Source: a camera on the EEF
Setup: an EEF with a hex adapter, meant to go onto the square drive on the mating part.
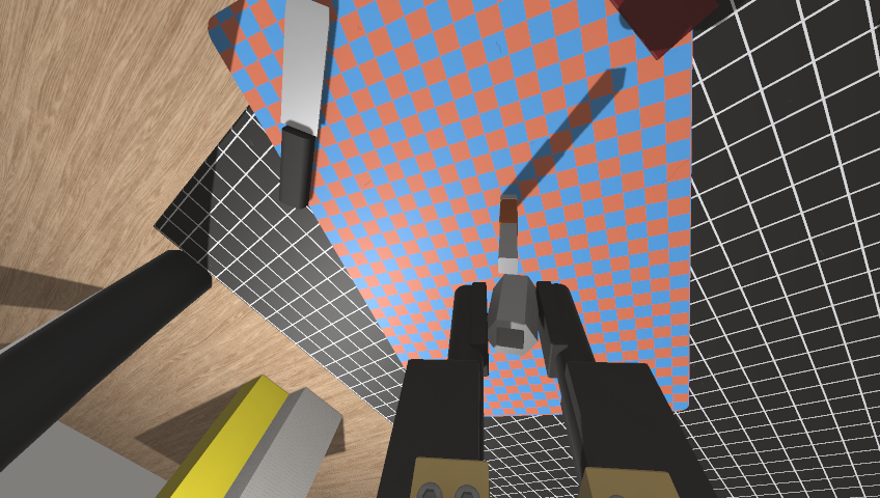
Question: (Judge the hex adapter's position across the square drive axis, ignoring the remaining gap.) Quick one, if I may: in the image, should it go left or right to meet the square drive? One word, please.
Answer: left
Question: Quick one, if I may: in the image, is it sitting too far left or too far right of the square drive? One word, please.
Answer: right
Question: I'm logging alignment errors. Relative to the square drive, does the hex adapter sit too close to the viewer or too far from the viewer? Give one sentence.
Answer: It sits too close to the viewer.
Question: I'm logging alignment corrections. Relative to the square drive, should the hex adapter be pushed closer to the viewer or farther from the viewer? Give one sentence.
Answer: It should be pushed farther from the viewer.
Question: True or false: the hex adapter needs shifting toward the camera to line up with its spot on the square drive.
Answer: False
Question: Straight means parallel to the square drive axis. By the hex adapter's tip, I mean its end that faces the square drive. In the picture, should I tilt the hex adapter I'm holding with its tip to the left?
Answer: Yes
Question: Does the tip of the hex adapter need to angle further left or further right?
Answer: Further left
